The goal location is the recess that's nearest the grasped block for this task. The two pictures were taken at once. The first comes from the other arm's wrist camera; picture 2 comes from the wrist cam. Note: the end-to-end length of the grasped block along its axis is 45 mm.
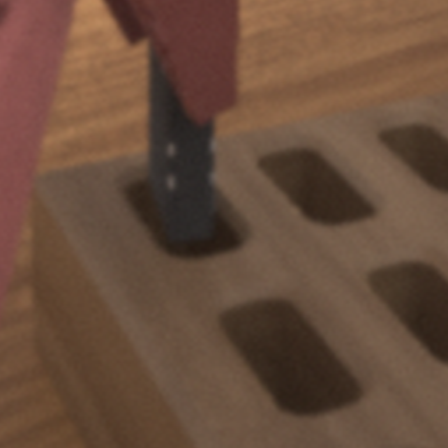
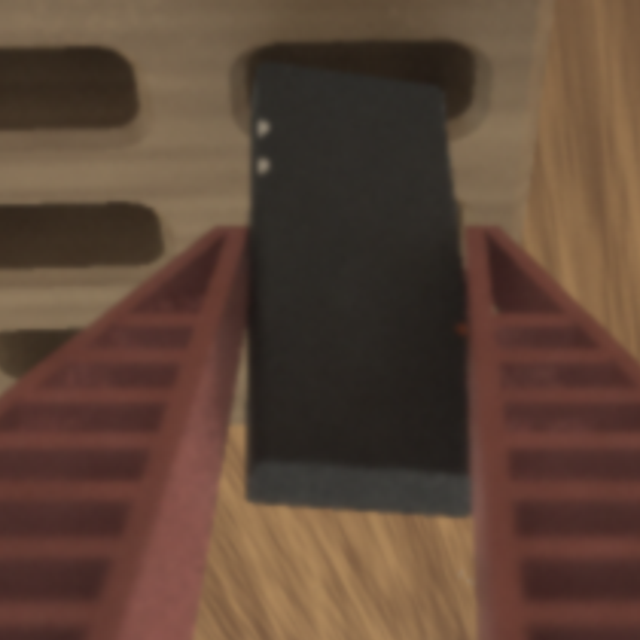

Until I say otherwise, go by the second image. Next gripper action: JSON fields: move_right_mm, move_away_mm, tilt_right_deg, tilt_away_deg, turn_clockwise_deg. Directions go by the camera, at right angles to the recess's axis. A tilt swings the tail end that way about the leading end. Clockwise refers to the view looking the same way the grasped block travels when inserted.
{"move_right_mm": 1.5, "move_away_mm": 1.0, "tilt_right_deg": 0, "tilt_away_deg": 1, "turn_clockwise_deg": -12}
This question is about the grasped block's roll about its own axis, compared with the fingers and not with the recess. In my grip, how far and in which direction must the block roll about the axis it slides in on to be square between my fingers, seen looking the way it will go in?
14.0° counterclockwise
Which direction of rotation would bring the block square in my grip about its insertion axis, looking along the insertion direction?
Counterclockwise
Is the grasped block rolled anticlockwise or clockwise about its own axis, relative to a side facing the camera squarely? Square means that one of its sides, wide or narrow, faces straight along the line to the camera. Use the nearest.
Clockwise
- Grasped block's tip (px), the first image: [180, 204]
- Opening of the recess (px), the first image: [181, 206]
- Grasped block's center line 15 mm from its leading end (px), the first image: [180, 110]
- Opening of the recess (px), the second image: [361, 94]
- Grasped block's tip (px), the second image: [347, 97]
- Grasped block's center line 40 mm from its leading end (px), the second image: [364, 435]
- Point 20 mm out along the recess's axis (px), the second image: [370, 245]
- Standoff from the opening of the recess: 1.4 mm
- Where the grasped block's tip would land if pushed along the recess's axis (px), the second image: [346, 87]
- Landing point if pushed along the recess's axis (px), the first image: [179, 213]
